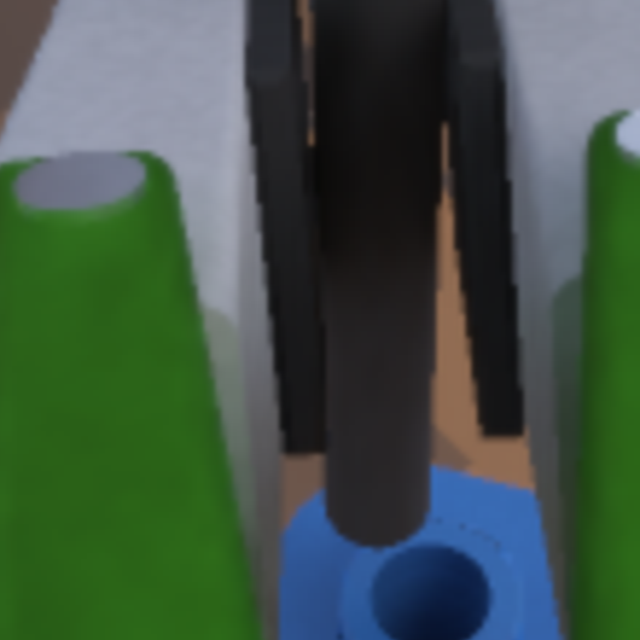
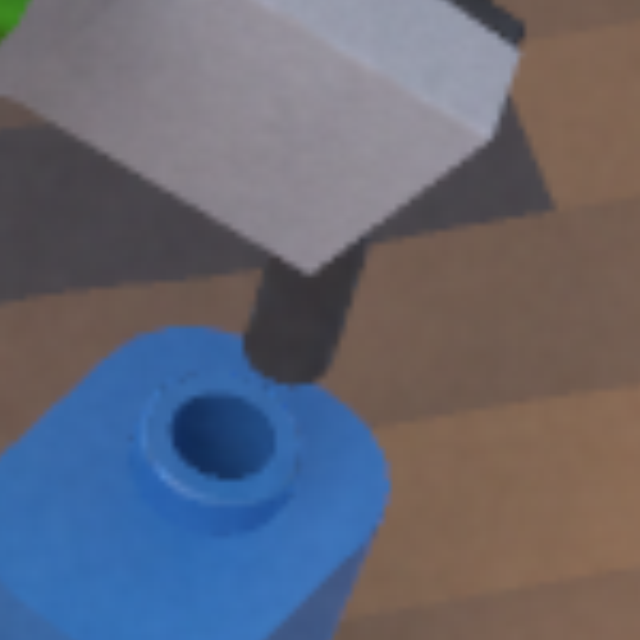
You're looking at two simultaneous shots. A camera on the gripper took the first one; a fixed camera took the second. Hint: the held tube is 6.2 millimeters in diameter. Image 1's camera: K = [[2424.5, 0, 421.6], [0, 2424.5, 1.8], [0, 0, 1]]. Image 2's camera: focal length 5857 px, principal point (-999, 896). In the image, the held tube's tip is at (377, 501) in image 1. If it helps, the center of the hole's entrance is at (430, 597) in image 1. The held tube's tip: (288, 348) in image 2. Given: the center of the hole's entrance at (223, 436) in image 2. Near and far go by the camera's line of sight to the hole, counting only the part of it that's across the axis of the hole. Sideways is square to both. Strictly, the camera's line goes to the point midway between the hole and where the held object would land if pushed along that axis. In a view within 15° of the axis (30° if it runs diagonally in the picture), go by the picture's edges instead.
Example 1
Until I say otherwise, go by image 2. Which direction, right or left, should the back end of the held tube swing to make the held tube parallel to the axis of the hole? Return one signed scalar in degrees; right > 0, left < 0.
2

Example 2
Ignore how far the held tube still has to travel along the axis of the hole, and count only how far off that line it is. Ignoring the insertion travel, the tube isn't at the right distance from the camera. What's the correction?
Bring it closer to the camera.

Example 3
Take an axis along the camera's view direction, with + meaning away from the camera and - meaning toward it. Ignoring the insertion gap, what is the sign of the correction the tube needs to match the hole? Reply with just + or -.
-

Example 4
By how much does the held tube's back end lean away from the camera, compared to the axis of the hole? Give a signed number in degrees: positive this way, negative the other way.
-2

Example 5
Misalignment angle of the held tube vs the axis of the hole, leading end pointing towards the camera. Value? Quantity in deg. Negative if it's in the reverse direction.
-2
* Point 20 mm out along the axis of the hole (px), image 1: (426, 404)
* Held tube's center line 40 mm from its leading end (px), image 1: (378, 52)
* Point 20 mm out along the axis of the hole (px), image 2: (289, 257)
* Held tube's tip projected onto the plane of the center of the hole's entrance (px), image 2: (263, 414)
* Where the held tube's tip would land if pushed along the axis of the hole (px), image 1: (380, 570)

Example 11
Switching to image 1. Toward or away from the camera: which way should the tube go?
Toward the camera
